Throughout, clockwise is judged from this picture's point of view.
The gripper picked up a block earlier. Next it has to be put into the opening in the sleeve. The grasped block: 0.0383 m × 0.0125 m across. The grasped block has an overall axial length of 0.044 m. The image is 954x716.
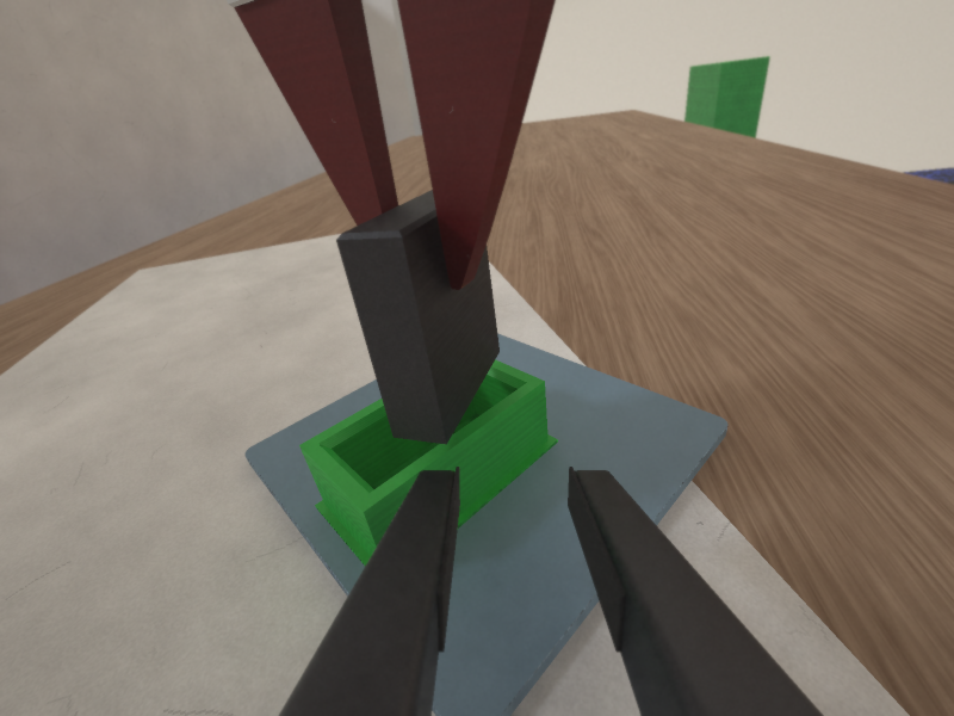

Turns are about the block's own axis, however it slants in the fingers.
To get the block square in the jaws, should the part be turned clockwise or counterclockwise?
clockwise
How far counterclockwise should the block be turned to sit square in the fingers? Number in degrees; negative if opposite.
-15
